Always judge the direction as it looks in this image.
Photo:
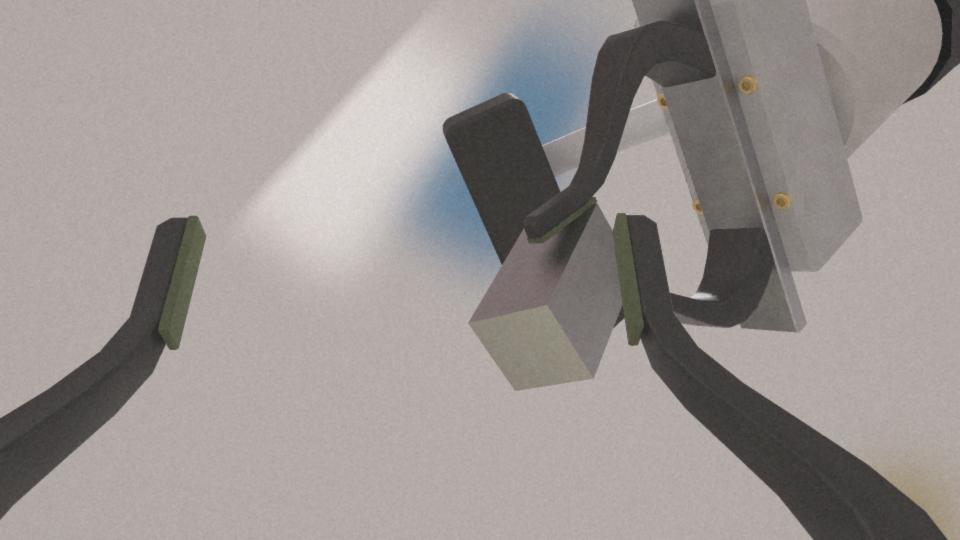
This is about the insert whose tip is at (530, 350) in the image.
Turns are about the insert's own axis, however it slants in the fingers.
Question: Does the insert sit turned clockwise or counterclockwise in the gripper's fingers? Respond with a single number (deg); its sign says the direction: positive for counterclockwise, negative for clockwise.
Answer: 4.5
